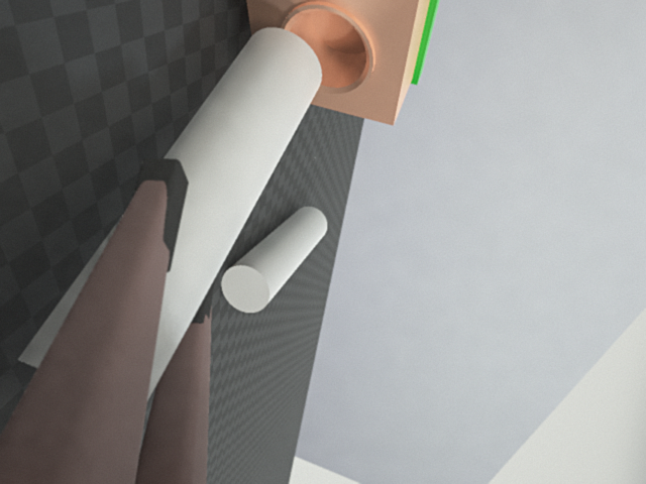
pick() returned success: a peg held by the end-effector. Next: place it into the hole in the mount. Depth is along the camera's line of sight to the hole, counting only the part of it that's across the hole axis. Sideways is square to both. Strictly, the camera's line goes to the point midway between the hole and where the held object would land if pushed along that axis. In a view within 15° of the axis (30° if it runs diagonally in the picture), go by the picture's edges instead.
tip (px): (284, 65)
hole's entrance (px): (325, 54)
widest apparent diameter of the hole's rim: 86 px
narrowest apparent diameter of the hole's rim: 67 px
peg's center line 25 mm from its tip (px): (252, 115)
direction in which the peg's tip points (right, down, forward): [0.35, -0.81, 0.47]
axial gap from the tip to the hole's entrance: 10.3 mm
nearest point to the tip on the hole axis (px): (314, 73)
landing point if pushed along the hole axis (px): (295, 48)
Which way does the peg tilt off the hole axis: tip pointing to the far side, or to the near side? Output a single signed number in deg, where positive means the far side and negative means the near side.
-1
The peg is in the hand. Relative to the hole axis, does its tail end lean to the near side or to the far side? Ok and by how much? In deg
1 degree to the far side
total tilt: 1 degree
